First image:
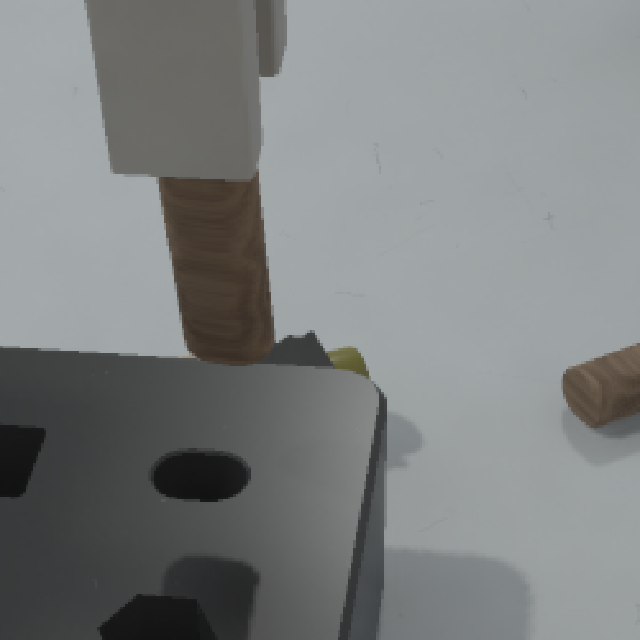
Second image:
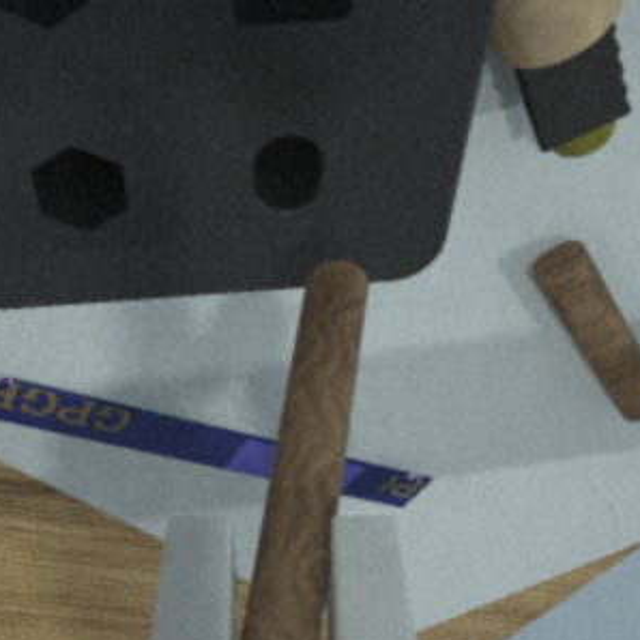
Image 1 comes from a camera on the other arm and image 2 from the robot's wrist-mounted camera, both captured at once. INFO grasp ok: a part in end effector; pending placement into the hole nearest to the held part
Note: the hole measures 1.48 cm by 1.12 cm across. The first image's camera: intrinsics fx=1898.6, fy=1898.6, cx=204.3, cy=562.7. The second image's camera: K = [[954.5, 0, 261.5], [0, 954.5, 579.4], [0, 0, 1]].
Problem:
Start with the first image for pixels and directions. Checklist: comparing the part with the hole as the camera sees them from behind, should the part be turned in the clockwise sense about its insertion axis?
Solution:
No
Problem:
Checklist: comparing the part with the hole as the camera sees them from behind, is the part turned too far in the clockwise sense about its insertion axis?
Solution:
Yes
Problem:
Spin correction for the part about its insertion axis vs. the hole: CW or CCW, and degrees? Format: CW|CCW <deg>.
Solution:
CCW 7
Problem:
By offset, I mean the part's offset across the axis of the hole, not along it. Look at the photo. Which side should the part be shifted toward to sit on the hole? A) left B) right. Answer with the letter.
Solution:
A
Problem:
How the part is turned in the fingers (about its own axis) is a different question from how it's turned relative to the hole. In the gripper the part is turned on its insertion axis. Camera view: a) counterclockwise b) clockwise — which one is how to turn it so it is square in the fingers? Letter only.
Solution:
a
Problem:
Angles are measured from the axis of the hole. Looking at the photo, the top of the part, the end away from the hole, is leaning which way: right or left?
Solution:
left
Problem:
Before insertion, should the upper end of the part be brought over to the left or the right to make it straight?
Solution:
right
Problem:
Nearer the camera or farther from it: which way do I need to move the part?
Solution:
Nearer the camera.
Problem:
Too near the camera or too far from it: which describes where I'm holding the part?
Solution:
Too far from it.
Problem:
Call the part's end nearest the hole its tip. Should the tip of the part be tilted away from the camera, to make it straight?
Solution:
No
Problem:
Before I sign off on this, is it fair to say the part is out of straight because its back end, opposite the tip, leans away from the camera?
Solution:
No
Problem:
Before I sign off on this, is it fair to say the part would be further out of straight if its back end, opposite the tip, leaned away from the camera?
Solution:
No
